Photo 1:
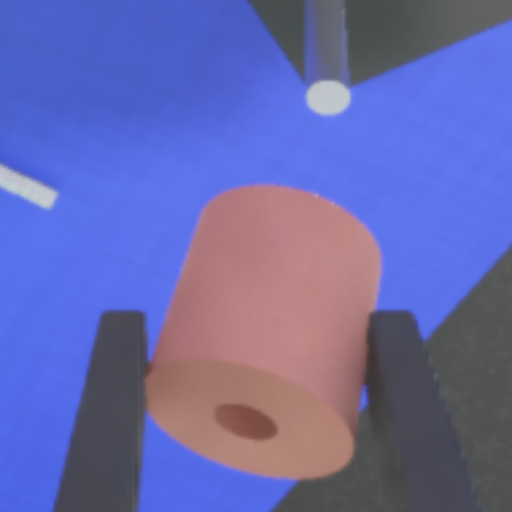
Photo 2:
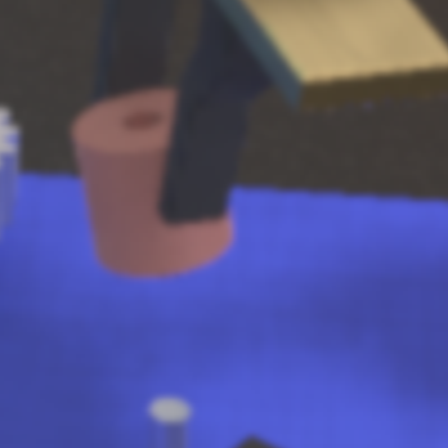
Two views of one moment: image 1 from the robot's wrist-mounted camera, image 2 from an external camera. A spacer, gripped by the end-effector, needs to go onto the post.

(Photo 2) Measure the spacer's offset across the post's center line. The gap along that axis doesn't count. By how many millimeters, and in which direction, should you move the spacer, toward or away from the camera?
5 mm toward the camera
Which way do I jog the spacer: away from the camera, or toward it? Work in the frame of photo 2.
toward
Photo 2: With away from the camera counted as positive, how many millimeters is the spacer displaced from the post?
5 mm
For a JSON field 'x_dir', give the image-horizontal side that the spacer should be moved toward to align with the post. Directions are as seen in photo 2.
right
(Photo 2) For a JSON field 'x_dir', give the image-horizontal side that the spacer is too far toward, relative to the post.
left
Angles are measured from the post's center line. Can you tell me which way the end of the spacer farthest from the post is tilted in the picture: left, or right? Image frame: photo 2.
Left
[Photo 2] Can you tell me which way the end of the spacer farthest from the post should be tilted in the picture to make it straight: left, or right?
Right
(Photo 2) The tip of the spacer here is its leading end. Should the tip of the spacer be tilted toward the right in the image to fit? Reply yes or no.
no
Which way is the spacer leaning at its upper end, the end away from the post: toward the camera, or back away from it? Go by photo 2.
Back away from it
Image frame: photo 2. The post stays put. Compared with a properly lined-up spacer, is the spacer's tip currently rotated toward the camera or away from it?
The tip is rotated 6° toward the camera.
